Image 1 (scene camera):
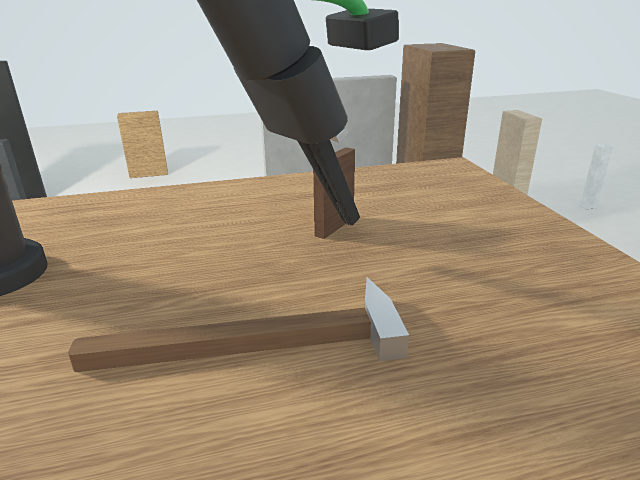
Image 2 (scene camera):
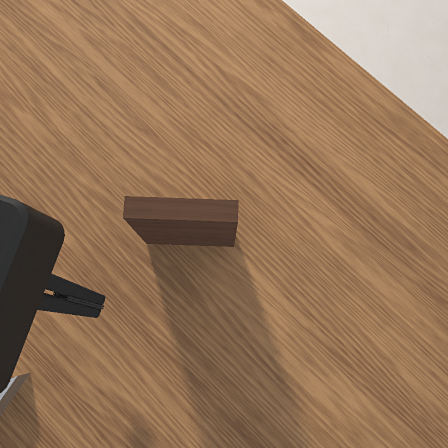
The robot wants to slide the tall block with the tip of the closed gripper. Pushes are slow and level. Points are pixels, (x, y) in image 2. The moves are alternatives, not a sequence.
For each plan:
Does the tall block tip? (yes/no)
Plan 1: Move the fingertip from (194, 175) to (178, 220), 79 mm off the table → yes
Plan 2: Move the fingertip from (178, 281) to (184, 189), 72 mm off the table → yes
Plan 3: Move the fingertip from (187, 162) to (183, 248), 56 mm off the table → yes
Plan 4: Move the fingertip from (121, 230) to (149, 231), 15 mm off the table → no
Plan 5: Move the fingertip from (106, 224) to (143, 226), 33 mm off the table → no
